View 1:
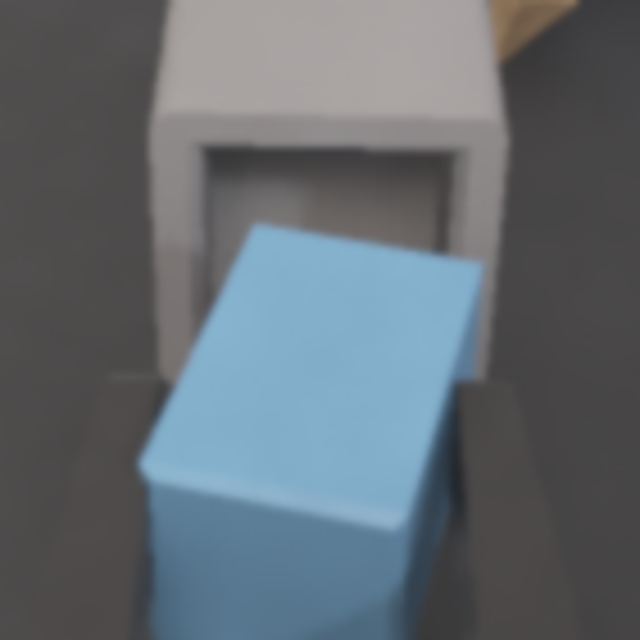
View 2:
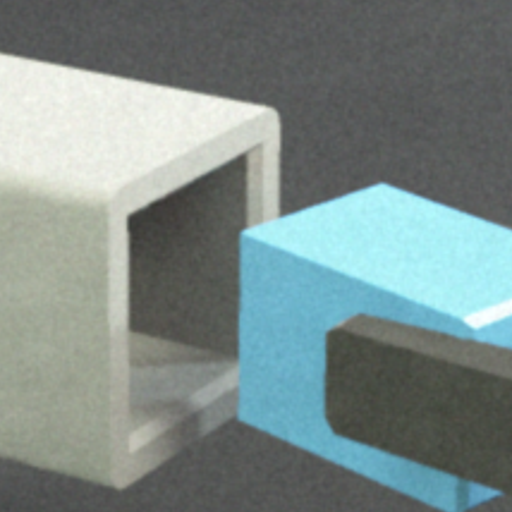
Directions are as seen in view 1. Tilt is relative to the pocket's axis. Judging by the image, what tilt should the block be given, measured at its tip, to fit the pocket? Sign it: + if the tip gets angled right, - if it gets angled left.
-14°

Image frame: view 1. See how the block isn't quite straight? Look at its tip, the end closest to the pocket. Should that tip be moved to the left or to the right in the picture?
Left

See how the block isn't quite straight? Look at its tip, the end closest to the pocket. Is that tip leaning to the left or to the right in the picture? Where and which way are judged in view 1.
Right

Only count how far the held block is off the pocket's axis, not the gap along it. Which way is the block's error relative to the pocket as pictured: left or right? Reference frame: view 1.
Right

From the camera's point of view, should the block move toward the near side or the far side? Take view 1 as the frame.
Toward the far side.
